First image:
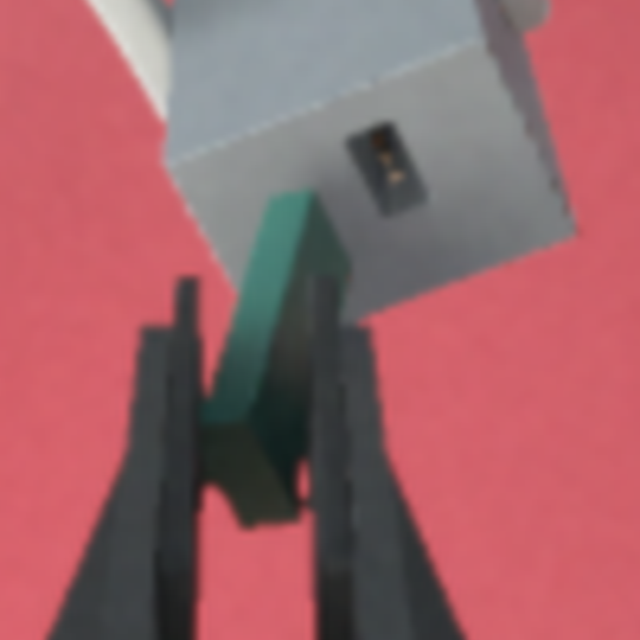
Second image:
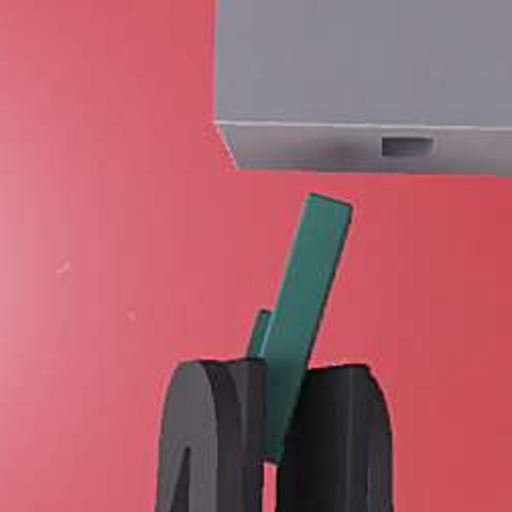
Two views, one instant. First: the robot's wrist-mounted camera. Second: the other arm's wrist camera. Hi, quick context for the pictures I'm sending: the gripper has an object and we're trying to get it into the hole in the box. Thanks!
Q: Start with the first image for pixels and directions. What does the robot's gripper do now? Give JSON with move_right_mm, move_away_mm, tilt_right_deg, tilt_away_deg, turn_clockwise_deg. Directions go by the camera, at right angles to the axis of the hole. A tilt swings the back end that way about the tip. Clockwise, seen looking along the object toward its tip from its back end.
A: {"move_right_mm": 7.0, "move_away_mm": -1.3, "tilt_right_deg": 14, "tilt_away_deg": -5, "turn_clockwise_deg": -2}
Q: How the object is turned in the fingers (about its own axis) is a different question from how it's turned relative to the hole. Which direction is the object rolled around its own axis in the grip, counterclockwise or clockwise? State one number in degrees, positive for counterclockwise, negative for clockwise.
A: 23.7
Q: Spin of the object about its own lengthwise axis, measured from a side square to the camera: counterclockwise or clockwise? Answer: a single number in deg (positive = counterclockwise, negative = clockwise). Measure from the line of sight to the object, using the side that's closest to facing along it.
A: 34.7
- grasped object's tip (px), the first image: (311, 230)
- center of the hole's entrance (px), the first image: (387, 169)
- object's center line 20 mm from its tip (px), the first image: (258, 420)
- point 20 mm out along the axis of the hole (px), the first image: (407, 327)
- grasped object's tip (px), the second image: (330, 204)
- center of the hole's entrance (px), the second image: (406, 147)
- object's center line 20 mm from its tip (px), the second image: (270, 407)
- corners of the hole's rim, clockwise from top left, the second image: (382, 136), (433, 137), (429, 157), (381, 156)
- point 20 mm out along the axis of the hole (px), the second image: (399, 358)
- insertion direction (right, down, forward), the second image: [0.03, -1.00, -0.06]
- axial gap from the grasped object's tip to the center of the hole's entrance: 5.7 mm
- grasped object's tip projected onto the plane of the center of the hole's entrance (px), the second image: (332, 143)
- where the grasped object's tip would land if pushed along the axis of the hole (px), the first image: (309, 188)
